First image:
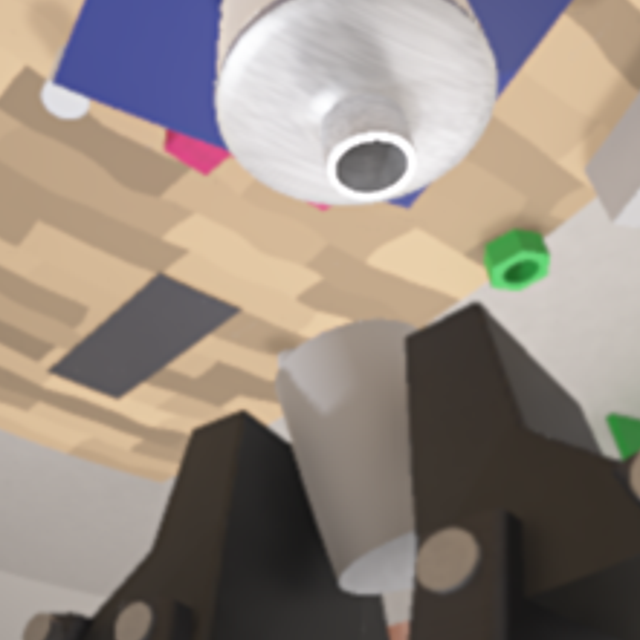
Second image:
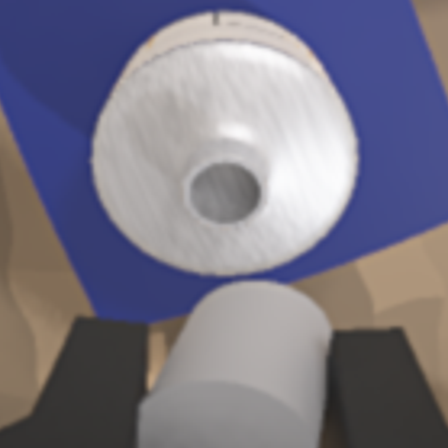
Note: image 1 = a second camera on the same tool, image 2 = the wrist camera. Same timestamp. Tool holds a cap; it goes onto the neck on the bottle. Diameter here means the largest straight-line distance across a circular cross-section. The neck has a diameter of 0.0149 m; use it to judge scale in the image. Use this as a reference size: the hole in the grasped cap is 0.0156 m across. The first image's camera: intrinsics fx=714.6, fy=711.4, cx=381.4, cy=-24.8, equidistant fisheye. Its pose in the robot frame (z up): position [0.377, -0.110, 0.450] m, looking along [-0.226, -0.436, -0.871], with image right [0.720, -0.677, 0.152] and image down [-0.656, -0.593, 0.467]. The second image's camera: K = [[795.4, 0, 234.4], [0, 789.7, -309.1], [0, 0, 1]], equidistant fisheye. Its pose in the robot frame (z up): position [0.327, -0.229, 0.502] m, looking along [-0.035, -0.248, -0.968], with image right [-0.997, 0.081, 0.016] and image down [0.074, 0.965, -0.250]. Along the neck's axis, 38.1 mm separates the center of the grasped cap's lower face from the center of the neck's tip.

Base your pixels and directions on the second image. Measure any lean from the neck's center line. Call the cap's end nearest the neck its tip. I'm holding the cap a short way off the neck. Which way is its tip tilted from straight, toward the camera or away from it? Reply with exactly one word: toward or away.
away
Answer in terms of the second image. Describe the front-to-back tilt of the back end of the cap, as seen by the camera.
Leaning toward the camera
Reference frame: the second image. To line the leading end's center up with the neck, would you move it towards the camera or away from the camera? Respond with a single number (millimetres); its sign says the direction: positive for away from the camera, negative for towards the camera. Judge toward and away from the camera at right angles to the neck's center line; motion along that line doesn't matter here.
-7.4
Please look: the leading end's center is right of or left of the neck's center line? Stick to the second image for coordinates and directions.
right
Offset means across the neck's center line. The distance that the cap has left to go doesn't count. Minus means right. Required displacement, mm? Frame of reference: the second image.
3.9 mm
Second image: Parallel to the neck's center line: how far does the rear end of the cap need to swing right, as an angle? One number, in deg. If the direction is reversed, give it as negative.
11
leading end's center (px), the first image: x=352, y=368
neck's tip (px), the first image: x=372, y=167
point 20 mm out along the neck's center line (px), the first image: x=392, y=263
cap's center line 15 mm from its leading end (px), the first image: x=395, y=471
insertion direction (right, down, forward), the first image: [-0.15, -0.47, 0.87]
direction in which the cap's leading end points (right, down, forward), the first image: [-0.32, -0.37, 0.87]
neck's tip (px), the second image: x=225, y=193
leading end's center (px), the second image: x=259, y=339
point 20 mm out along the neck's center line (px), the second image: x=225, y=240
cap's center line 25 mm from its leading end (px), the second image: x=223, y=443
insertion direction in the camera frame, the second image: [-0.02, 0.25, 0.97]
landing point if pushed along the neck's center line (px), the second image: x=249, y=229
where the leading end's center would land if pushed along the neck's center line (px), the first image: x=322, y=158
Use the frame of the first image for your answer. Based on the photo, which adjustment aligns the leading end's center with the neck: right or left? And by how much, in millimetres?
right, 7.5 mm
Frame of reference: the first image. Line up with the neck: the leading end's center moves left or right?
right
